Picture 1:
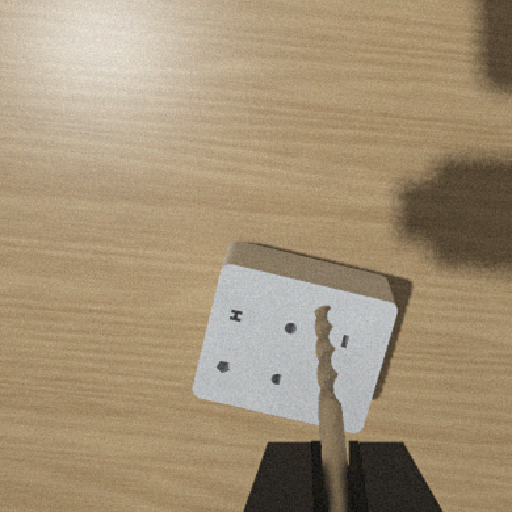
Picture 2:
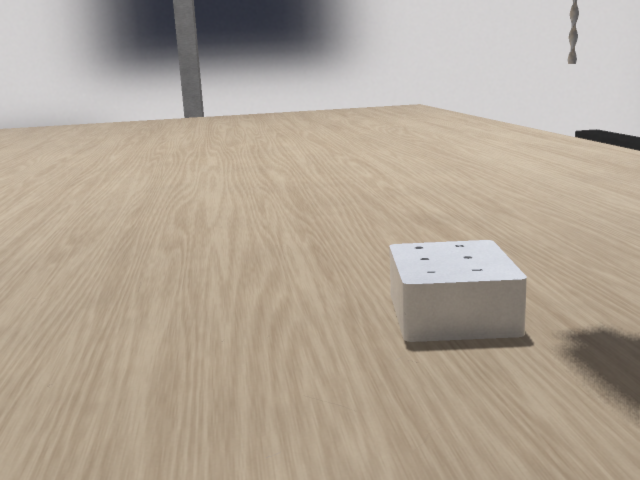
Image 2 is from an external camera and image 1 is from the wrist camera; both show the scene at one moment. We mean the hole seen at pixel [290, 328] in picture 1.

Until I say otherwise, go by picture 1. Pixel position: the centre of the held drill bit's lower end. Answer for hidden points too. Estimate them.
(322, 309)
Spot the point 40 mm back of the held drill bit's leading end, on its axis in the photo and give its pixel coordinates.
(333, 450)
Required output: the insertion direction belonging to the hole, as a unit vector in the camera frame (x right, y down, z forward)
[0.00, -0.19, 0.98]
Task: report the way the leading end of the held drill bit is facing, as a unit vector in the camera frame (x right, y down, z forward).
[0.00, -0.19, 0.98]
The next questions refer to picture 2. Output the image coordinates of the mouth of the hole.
(467, 257)
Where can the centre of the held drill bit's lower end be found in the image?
(572, 63)
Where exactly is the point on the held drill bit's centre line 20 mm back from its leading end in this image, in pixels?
(574, 5)
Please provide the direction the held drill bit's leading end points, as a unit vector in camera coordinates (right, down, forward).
[0.05, 0.96, 0.26]
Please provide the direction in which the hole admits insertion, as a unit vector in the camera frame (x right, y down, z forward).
[0.05, 0.96, 0.26]
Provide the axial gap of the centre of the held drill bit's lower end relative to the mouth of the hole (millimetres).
70 mm
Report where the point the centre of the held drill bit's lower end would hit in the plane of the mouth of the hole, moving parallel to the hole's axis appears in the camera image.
(563, 251)
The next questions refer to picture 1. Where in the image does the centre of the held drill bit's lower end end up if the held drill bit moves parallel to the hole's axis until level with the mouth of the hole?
(314, 206)
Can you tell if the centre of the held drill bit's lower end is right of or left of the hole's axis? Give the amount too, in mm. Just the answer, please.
right, 7 mm
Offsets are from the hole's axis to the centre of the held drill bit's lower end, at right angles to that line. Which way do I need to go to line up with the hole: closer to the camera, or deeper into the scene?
Deeper into the scene.
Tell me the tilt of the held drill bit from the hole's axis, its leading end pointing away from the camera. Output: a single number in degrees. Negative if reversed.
0
